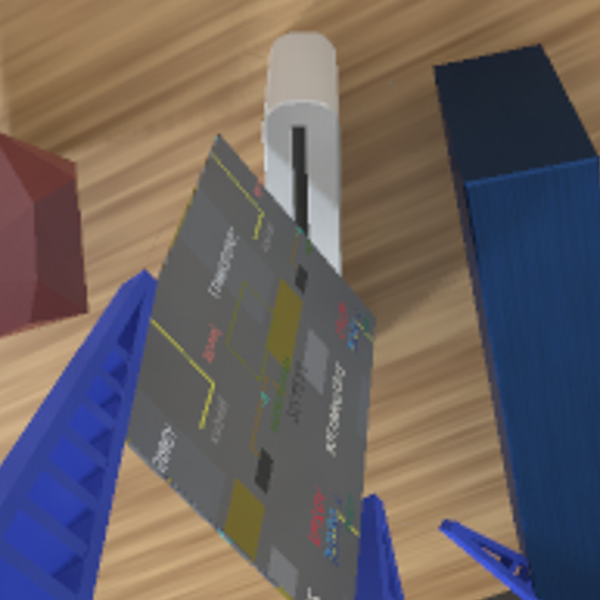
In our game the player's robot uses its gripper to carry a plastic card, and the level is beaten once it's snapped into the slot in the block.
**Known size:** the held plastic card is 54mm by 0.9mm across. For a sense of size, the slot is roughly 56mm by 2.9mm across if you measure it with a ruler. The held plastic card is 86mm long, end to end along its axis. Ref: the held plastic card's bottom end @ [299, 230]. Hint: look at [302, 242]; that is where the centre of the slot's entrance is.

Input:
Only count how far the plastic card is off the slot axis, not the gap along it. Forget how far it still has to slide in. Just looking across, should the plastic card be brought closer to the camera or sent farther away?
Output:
farther away

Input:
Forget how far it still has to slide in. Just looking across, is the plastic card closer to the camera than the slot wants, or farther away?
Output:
closer

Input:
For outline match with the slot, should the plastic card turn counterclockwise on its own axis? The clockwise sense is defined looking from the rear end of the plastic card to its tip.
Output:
no

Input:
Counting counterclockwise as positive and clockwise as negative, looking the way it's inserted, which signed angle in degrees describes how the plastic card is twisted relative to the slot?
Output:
36°

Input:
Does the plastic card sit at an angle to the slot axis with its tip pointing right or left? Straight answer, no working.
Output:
right

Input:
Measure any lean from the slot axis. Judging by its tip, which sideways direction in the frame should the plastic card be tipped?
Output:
Left

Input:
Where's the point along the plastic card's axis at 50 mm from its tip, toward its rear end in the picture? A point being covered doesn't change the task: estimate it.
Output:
[267, 380]

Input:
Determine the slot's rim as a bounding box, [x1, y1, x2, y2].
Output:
[291, 126, 312, 345]

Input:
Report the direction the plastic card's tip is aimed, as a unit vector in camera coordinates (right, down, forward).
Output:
[0.10, -0.50, 0.86]

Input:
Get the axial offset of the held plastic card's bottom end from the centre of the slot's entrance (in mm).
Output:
5.0 mm

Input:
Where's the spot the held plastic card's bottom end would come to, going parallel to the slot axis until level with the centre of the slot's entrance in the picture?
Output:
[299, 218]

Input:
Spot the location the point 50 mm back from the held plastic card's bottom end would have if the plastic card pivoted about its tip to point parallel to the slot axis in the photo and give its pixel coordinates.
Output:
[296, 385]
